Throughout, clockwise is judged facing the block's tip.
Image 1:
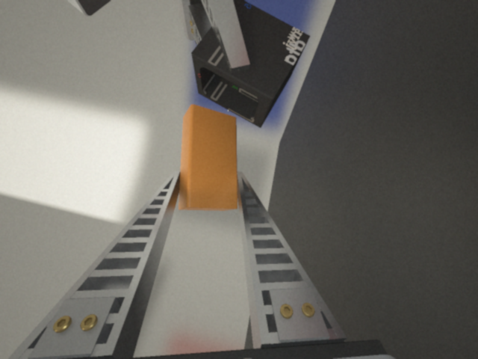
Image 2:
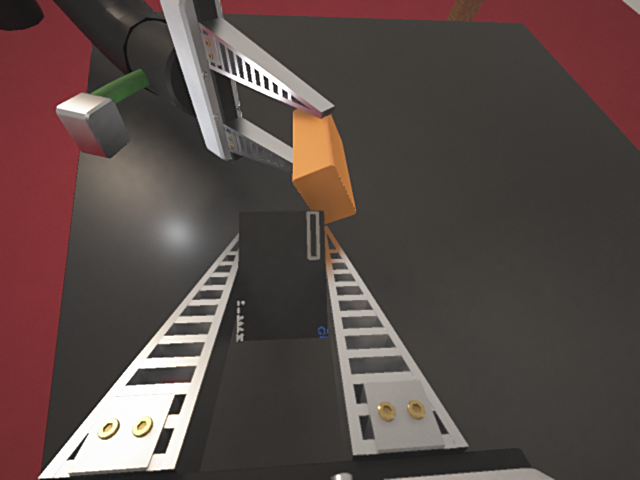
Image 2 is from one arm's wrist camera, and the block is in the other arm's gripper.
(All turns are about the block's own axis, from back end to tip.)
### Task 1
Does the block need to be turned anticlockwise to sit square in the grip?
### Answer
No

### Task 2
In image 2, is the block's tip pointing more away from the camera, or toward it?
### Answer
Toward

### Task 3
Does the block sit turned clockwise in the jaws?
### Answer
No

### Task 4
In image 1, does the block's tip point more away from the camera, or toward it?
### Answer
Away
